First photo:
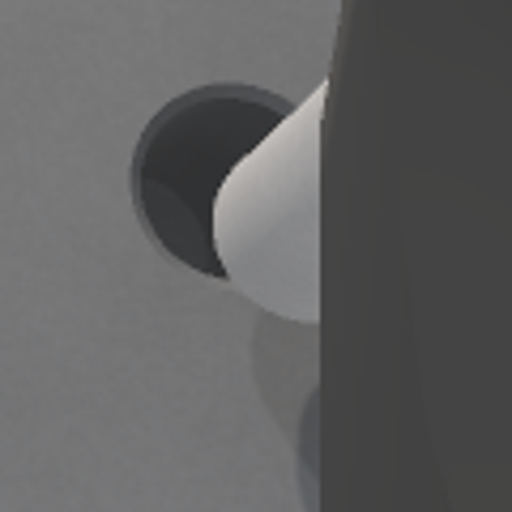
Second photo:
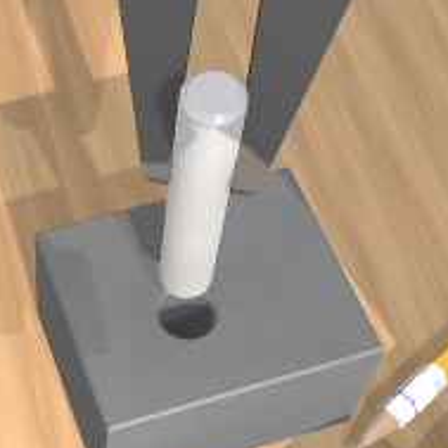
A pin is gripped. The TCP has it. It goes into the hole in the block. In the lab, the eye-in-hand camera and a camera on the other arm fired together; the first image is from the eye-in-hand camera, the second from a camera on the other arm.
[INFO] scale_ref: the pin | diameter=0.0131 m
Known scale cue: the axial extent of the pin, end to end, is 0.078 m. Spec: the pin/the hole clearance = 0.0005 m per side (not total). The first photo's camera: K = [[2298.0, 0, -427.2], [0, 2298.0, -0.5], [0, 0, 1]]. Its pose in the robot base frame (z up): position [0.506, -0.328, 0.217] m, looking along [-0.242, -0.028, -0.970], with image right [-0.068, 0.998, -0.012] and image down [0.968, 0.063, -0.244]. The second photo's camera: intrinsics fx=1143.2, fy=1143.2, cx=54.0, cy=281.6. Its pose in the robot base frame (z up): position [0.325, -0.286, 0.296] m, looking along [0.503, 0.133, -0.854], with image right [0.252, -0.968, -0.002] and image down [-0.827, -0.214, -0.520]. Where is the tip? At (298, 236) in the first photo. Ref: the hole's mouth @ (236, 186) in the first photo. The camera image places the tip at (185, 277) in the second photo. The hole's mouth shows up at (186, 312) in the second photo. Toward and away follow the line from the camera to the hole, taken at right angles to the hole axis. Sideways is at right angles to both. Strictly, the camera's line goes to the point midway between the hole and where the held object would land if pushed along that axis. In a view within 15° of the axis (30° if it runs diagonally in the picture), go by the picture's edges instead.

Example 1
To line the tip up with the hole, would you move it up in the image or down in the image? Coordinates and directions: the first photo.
Up

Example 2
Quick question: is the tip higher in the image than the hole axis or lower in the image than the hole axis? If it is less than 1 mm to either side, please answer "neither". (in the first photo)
Lower

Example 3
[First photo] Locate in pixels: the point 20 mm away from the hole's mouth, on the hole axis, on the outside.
(314, 137)

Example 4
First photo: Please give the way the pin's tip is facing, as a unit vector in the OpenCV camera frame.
[0.00, 0.33, 0.95]

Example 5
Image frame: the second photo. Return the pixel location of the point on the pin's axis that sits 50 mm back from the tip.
(202, 170)

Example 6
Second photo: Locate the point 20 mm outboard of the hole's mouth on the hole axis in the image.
(194, 270)

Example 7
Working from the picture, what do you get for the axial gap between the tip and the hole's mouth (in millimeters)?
8 mm

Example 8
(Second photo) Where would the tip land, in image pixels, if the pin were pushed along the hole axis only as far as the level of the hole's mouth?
(181, 294)

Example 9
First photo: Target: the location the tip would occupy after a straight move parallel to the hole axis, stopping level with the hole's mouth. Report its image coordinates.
(265, 252)
